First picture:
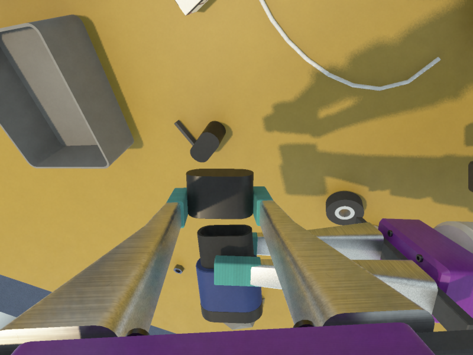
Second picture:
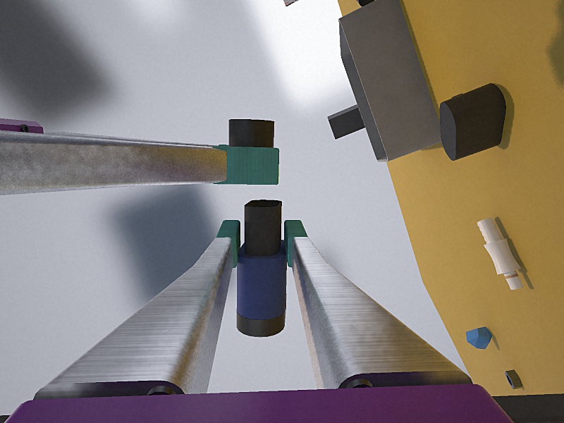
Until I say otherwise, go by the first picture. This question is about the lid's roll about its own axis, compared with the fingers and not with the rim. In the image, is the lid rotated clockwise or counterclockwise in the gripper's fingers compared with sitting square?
clockwise
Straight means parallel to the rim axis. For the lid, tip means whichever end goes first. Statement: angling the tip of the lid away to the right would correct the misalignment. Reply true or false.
true
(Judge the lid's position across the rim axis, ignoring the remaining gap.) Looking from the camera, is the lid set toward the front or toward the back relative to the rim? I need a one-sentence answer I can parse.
It is set toward the front.
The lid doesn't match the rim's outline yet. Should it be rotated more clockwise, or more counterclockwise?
It should be rotated more clockwise.
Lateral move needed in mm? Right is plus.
1.4 mm
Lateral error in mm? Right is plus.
-1.4 mm
